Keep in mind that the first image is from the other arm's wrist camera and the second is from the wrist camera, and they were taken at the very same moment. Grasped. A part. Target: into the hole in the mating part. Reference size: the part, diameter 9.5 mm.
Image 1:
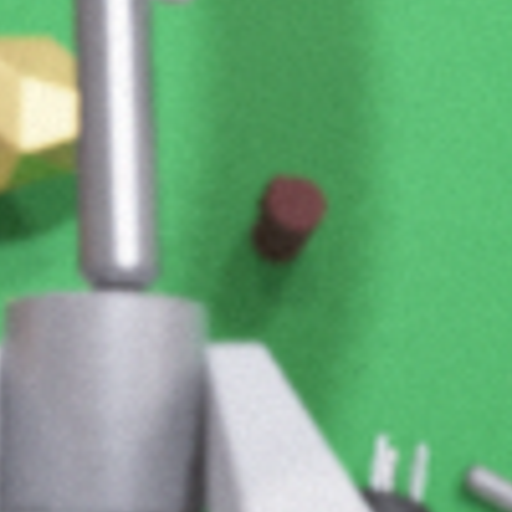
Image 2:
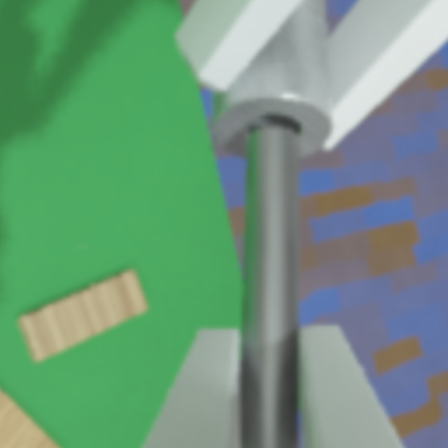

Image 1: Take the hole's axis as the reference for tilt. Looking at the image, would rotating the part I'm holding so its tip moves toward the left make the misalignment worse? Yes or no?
No
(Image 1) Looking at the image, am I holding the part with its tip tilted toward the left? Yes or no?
No
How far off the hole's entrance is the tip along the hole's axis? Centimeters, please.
0.2 cm
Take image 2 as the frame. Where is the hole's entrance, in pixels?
(272, 131)
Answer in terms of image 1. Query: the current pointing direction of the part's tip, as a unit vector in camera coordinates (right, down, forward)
[0.03, 0.93, -0.37]
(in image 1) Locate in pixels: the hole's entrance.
(105, 305)
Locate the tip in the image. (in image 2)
(273, 132)
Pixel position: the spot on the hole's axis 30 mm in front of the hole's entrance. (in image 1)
(111, 47)
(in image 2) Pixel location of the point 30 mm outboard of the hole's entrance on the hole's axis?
(276, 280)
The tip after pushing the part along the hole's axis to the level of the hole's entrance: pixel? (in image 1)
(121, 304)
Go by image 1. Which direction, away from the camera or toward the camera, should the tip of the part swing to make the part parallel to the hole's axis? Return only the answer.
away
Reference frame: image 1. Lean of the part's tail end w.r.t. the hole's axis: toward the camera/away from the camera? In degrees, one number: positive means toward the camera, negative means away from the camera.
-5.4
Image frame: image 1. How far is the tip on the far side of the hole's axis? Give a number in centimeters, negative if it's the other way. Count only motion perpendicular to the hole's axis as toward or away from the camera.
-0.2
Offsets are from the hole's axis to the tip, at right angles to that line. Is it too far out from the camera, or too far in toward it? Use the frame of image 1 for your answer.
Too far in toward the camera, 2 mm.
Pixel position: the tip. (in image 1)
(121, 288)
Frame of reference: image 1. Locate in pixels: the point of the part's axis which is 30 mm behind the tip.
(113, 38)
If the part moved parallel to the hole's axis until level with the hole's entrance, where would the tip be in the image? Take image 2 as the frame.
(272, 124)
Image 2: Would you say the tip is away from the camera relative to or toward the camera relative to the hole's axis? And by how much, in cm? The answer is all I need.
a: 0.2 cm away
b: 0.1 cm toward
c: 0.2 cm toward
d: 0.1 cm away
c
